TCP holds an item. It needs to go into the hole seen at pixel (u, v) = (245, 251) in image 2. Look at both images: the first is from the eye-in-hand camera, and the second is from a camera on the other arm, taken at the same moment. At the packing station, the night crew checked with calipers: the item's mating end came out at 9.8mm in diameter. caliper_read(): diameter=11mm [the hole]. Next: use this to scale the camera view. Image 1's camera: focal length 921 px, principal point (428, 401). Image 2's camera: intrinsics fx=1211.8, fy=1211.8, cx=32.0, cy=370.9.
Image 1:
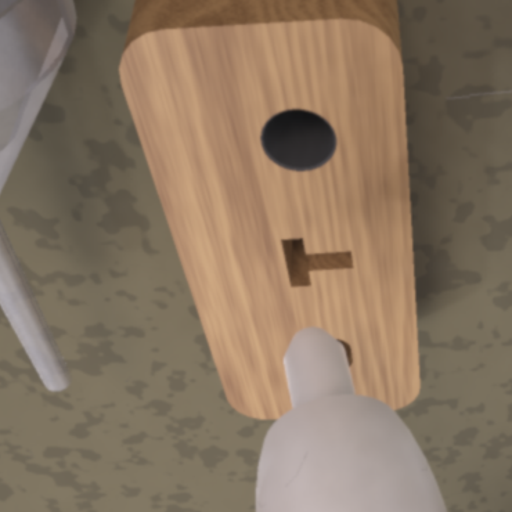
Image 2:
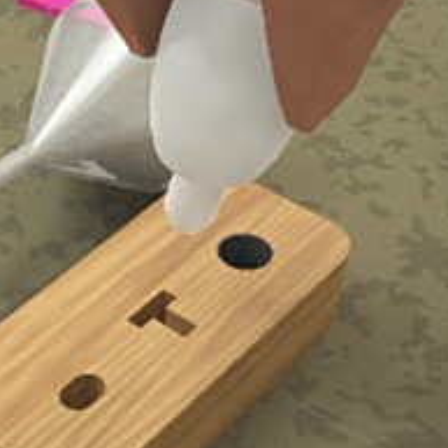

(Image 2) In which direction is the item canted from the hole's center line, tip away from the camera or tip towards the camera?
away
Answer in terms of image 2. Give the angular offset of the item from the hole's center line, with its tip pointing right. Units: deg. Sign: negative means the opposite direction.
-9
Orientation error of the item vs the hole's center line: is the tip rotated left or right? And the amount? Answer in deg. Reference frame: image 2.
left, 9 deg
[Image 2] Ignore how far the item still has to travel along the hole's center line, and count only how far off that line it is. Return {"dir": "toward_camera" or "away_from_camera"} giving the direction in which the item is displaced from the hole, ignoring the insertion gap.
{"dir": "toward_camera"}
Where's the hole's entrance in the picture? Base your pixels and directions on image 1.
(298, 141)
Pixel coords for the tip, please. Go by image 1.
(310, 339)
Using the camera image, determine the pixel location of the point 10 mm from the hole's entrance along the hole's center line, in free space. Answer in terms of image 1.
(297, 183)
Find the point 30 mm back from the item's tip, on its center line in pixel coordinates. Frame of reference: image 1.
(345, 495)
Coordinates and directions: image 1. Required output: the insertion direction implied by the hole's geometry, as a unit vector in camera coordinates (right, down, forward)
[-0.07, -0.80, 0.60]
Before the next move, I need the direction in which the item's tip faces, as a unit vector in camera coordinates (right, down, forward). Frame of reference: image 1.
[-0.24, -0.78, 0.58]
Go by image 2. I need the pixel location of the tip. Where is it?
(186, 222)
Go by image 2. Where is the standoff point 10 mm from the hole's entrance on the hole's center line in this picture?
(250, 214)
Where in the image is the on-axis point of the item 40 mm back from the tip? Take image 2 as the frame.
(240, 54)
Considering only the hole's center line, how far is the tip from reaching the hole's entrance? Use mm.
21.7 mm
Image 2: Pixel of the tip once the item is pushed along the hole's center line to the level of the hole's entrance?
(177, 305)
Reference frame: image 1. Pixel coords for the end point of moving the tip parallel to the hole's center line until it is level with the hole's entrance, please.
(312, 245)
